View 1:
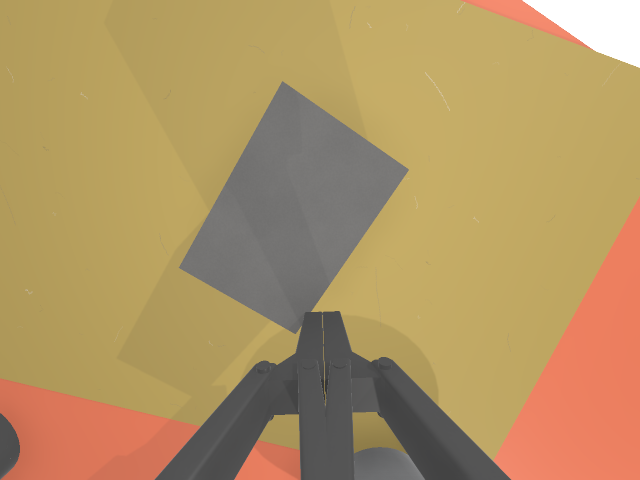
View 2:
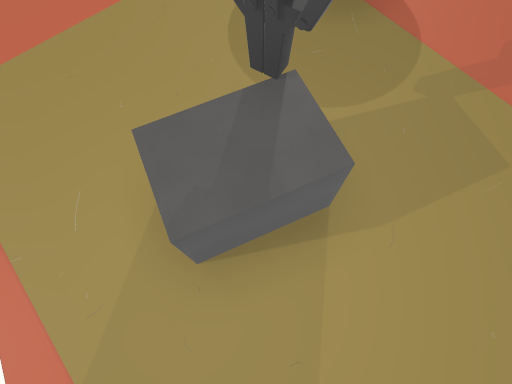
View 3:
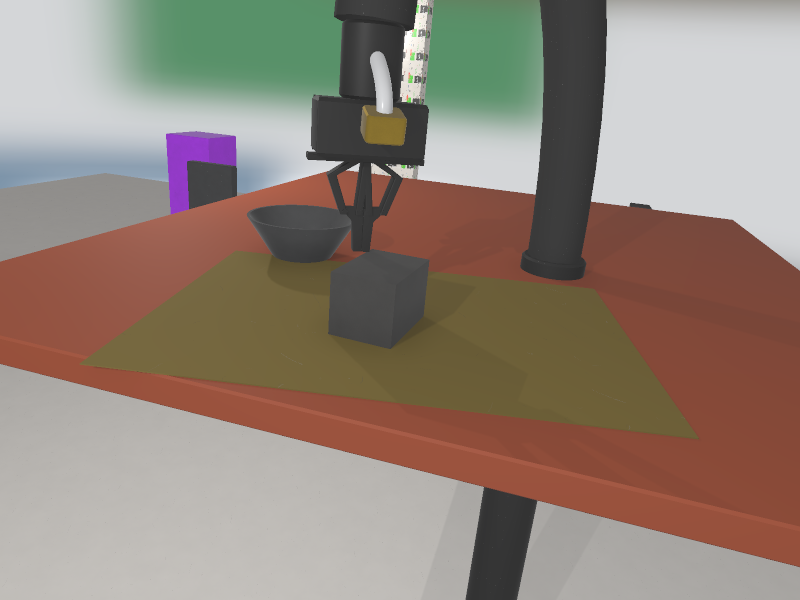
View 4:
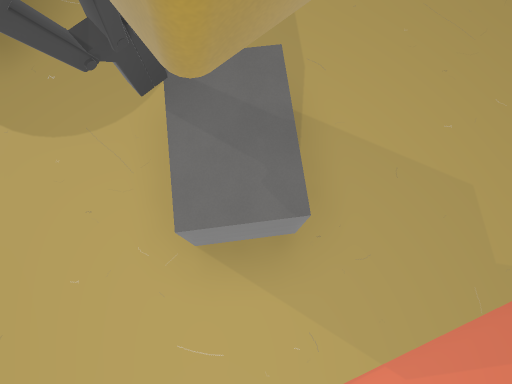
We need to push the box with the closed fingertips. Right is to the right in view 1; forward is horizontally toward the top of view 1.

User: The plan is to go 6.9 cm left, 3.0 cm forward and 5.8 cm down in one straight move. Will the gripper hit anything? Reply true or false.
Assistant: true
